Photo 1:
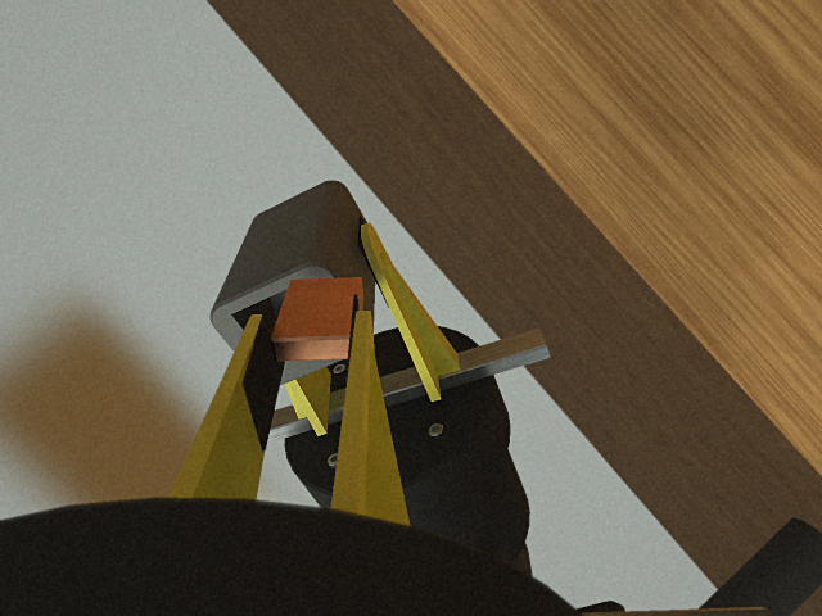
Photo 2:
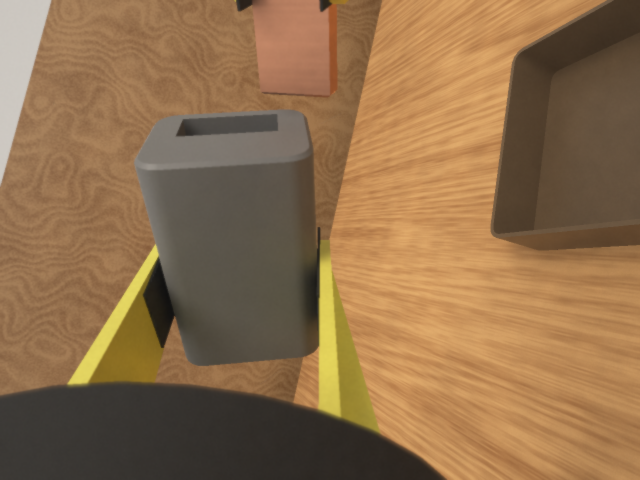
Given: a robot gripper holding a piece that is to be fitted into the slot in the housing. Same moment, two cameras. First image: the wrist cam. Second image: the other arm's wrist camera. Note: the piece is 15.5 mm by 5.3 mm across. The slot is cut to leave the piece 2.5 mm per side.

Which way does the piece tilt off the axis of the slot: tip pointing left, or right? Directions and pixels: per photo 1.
Right
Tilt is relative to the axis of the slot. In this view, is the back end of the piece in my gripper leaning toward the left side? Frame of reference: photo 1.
Yes
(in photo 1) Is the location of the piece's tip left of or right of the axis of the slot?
Right
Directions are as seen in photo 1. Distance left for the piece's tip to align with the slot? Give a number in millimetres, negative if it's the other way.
9
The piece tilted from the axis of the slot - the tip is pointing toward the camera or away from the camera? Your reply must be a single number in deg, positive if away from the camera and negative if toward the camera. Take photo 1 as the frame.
1.7
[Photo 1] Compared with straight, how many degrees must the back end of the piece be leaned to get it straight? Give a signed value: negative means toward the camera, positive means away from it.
+1.7°
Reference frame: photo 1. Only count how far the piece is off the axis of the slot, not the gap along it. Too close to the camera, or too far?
Too close.
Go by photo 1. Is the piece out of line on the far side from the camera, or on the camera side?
On the camera side, 13 mm.
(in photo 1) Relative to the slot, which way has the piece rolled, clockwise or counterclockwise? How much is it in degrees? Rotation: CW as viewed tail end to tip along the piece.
Clockwise, 23.8 degrees
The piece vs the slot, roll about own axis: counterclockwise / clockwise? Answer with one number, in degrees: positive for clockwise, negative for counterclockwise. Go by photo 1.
23.8
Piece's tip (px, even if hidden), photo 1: (328, 288)
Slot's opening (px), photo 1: (280, 314)
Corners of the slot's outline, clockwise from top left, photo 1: (231, 314), (306, 280), (330, 314), (256, 346)
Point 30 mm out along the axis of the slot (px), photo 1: (257, 399)
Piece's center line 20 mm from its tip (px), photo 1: (316, 338)
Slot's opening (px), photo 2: (228, 124)
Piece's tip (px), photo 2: (299, 93)
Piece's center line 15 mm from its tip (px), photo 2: (295, 15)
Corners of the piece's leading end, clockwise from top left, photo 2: (264, 93), (272, 89), (334, 92), (328, 97)
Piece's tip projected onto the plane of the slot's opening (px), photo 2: (300, 115)
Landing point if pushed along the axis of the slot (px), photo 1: (329, 277)
